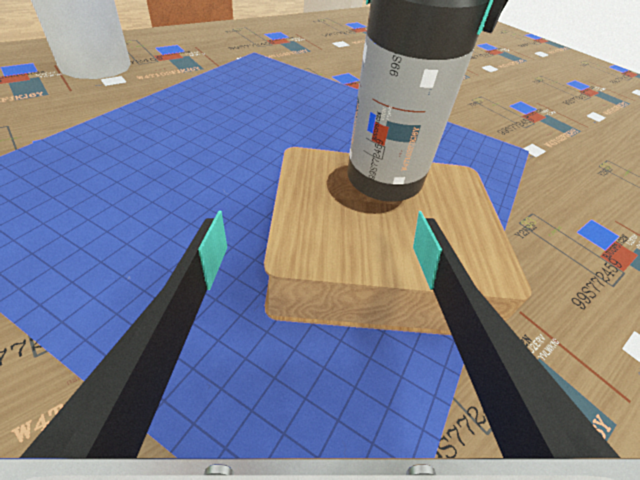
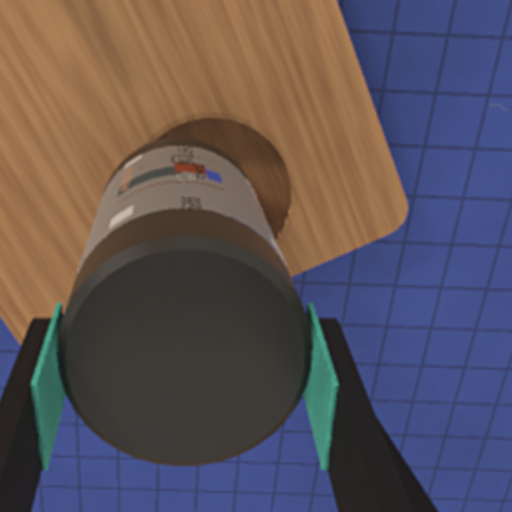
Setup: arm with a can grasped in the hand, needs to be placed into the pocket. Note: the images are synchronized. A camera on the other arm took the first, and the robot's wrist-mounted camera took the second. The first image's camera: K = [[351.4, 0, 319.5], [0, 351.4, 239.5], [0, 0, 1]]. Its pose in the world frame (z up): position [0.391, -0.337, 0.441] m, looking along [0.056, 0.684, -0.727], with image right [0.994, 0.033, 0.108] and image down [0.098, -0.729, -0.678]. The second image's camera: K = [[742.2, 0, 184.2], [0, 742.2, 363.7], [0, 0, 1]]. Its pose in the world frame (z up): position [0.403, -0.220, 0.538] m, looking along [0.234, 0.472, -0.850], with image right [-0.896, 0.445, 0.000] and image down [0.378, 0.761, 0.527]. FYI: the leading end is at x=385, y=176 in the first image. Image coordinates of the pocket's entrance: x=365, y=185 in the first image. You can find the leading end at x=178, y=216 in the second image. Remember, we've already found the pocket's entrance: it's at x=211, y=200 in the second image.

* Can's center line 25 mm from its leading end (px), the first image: x=392, y=145
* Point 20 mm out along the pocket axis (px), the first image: x=371, y=161
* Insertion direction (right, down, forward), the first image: [-0.11, 0.68, 0.73]
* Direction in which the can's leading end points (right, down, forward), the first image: [-0.05, 0.63, 0.78]
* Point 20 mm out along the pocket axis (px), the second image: x=212, y=221
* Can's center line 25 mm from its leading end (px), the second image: x=179, y=238
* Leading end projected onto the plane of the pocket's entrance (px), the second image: x=179, y=203
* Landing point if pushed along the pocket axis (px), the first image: x=380, y=190
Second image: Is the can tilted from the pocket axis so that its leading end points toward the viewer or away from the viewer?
Away
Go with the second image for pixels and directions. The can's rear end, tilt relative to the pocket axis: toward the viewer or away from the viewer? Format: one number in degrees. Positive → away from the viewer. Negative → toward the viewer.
-5.2
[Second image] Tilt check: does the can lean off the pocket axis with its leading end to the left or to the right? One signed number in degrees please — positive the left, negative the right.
+1.3
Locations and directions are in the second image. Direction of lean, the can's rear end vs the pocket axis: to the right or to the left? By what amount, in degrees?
1.3° right
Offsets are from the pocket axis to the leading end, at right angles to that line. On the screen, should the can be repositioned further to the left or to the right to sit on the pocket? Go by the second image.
It should be repositioned further to the right.
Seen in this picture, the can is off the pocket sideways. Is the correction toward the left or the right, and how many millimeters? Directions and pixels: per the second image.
Toward the right, 11 mm
